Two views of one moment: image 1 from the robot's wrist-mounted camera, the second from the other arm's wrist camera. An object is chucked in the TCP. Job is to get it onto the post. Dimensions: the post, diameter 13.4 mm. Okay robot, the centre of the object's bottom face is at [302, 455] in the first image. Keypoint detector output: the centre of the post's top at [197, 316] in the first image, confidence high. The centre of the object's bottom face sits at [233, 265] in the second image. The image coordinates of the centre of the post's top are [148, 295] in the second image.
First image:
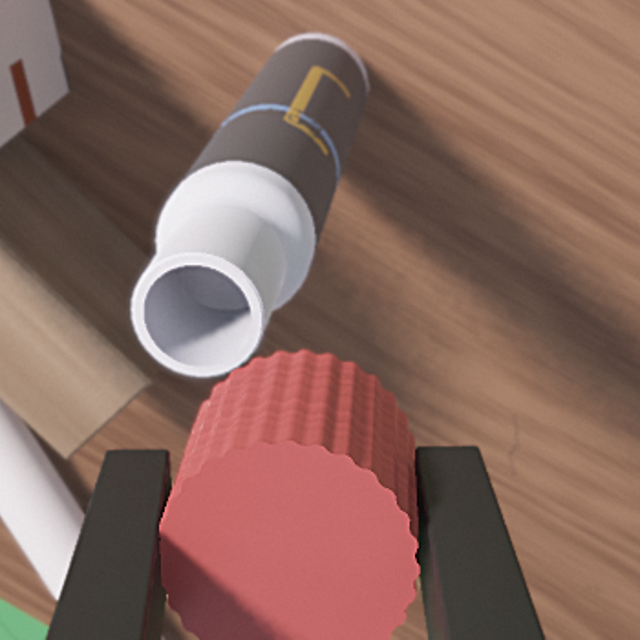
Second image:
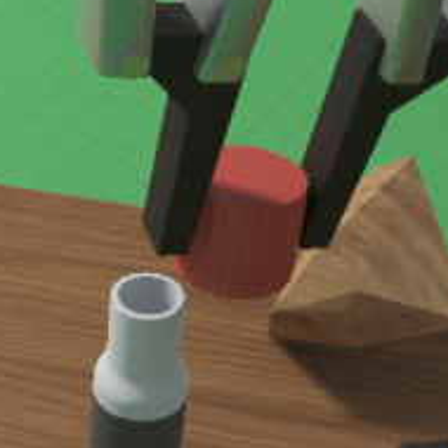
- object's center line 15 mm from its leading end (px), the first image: [289, 543]
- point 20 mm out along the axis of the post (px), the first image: [146, 415]
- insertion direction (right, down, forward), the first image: [0.14, -0.29, 0.95]
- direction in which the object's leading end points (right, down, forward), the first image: [0.08, -0.23, 0.97]
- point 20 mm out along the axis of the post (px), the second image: [155, 202]
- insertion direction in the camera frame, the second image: [0.04, 0.84, 0.54]
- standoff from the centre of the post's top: 10.5 mm
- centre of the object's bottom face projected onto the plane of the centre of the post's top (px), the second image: [227, 313]
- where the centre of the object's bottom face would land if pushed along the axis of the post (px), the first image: [317, 401]
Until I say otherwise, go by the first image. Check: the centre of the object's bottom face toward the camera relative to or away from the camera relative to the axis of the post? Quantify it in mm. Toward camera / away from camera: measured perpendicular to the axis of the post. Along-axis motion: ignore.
away, 4.0 mm
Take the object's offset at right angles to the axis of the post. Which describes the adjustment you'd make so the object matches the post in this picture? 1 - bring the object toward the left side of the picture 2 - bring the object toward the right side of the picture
1
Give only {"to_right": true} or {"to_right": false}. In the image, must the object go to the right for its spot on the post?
{"to_right": false}
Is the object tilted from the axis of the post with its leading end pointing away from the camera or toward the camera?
away
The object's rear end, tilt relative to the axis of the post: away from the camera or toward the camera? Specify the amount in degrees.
toward, 5°
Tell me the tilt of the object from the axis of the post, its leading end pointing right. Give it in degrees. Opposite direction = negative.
-2
